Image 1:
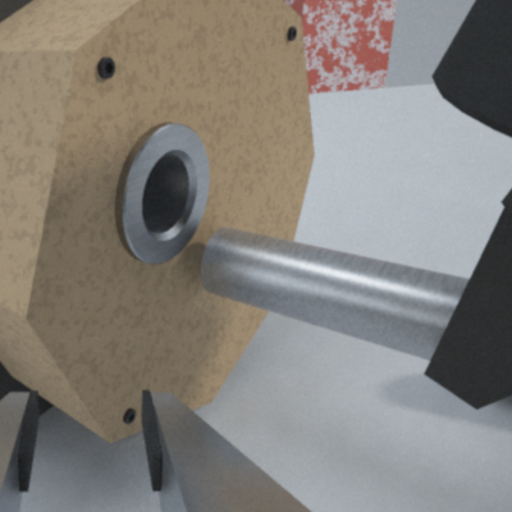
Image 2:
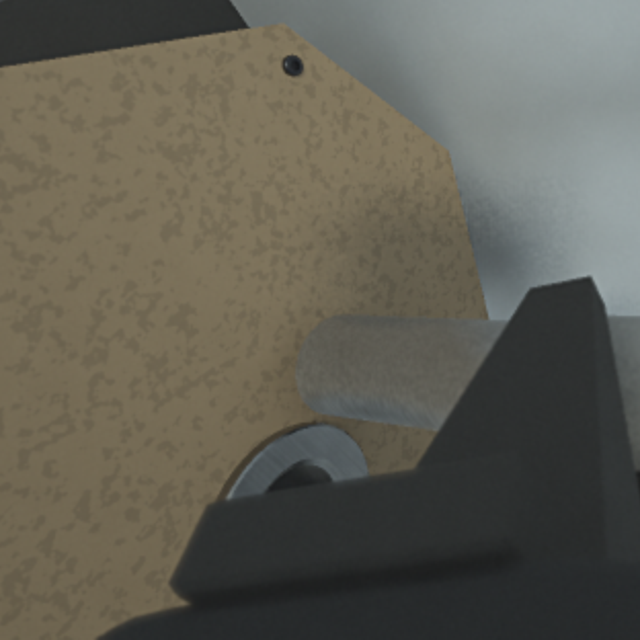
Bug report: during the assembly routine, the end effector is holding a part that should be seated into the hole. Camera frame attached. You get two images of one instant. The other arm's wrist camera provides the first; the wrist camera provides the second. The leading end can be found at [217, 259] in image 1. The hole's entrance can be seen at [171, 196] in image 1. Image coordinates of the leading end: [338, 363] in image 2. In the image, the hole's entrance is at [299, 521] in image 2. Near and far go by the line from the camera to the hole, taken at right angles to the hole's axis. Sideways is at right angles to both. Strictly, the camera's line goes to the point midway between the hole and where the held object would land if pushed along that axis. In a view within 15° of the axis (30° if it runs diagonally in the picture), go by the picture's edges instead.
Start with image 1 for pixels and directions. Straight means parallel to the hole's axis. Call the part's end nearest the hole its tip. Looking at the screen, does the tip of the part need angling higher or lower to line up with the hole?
Higher
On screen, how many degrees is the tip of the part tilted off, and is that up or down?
2°, down
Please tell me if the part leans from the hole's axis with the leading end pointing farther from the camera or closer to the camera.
closer
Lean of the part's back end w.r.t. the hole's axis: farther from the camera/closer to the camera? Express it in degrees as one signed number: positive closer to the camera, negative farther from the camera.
-3
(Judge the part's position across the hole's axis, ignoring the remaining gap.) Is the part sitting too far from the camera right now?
Yes
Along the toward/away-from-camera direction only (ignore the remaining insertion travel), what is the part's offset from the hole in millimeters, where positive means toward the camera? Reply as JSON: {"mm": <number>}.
{"mm": -24.8}
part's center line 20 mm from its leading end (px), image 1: [293, 279]
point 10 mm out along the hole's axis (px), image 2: [338, 533]
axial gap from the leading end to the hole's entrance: 2.8 mm
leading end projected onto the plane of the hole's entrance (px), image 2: [328, 362]
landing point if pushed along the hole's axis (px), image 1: [208, 257]
